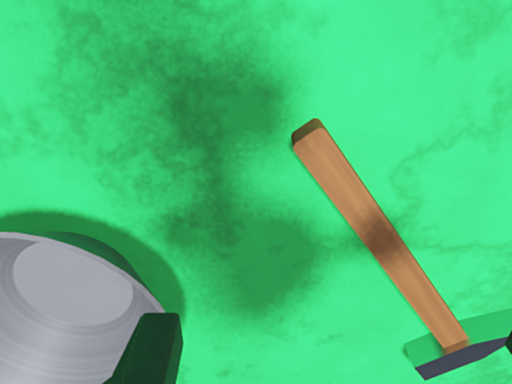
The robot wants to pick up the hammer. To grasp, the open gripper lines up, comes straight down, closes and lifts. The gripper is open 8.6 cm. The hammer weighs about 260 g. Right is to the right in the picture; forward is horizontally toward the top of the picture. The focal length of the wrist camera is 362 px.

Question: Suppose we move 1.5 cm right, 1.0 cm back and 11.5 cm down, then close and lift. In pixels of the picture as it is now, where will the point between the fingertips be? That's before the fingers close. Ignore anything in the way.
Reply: [326, 167]

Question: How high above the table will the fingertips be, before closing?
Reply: 1.0 cm

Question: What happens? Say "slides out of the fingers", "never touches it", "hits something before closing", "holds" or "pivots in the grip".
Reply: pivots in the grip

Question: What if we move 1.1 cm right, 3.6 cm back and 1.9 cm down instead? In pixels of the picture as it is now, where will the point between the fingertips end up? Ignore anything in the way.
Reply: [353, 352]
